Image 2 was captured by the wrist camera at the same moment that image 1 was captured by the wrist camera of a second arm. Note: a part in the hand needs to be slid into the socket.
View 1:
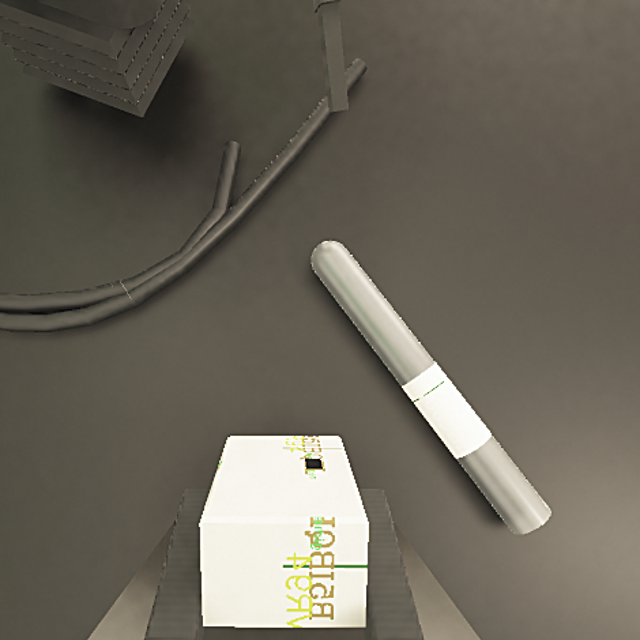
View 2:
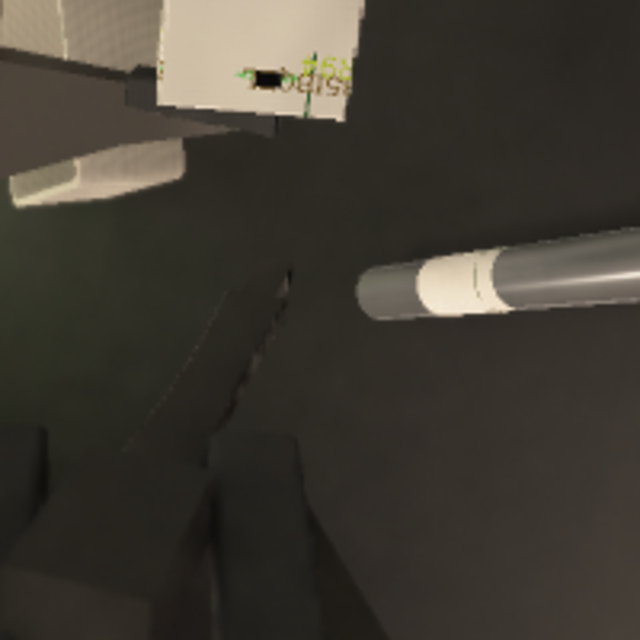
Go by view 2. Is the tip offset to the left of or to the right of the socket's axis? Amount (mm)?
Left, 5 mm
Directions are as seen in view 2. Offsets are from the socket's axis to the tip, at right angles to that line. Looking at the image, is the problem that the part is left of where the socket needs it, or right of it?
It's left of it.
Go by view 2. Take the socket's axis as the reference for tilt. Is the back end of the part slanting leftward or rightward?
It slants leftward.
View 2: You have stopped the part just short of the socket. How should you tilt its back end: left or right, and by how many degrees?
Right, 13°
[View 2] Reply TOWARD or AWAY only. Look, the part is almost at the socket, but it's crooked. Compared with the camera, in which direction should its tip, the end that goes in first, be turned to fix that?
TOWARD
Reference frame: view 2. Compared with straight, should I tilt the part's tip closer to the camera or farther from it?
Closer to the camera.
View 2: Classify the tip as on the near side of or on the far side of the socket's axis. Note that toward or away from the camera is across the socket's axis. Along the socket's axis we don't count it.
Far side
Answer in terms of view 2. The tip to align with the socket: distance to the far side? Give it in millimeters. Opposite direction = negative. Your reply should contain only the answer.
-2
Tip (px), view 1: [338, 110]
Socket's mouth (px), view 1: [313, 463]
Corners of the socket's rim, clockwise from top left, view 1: [305, 458], [320, 458], [322, 469], [306, 469]
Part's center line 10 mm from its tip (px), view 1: [330, 37]
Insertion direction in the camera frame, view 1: [0.00, 0.99, 0.16]
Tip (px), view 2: [276, 268]
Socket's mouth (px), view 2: [268, 79]
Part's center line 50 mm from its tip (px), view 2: [174, 448]
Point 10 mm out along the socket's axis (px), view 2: [274, 100]
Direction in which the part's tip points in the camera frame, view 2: [0.29, -0.18, 0.94]
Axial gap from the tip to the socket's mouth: 61 mm
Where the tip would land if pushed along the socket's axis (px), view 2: [244, 93]
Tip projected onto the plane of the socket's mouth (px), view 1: [332, 473]
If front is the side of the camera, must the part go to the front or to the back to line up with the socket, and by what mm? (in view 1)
To the back, 4 mm.
